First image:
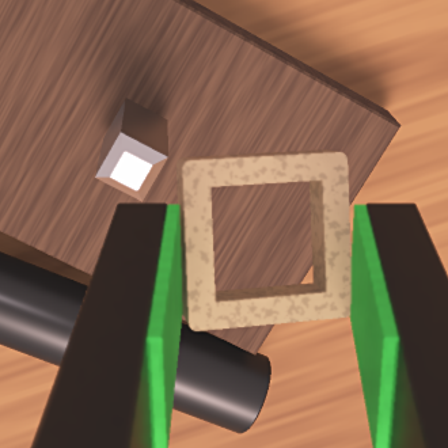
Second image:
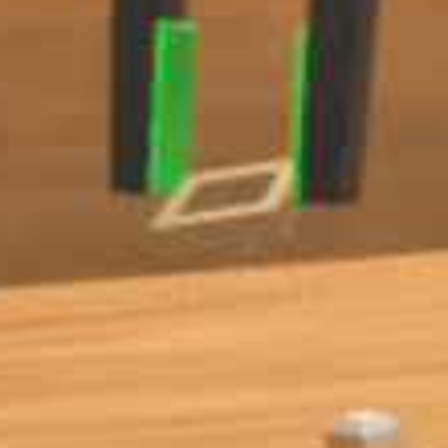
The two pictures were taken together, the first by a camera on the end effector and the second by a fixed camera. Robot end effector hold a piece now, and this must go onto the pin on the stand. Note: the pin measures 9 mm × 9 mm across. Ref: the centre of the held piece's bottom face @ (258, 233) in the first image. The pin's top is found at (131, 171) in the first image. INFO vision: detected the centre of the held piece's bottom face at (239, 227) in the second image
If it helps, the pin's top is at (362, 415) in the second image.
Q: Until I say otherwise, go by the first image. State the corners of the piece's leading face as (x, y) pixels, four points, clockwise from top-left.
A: (175, 157), (332, 148), (338, 306), (182, 320)
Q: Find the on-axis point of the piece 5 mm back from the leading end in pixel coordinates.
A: (267, 239)
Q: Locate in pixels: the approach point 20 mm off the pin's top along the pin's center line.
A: (126, 215)
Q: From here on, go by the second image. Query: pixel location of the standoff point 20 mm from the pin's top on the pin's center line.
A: (354, 295)
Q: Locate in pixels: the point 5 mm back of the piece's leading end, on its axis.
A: (231, 199)
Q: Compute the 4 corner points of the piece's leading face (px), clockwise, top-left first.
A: (194, 211), (316, 191), (286, 244), (159, 264)
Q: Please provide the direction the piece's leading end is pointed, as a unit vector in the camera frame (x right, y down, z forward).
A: [0.20, 0.92, 0.32]
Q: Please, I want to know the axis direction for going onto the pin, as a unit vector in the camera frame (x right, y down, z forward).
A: [0.05, 0.99, 0.11]
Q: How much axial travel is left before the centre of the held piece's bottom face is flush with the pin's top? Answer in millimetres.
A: 32 mm
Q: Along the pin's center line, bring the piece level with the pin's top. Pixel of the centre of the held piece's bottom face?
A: (252, 420)
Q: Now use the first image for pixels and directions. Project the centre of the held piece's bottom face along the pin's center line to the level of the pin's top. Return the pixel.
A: (240, 159)
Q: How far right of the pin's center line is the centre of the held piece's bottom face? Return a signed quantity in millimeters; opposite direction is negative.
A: 18
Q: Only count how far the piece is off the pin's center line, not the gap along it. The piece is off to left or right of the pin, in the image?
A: Right
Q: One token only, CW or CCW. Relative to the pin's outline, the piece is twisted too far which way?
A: CCW
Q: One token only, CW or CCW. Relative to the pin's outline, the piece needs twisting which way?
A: CW
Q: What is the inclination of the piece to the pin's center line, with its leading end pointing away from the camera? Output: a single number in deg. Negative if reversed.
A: 13
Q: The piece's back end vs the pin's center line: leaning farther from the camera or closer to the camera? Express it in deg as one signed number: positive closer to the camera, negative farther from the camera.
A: 13
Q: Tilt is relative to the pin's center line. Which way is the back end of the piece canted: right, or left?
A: It's canted right.
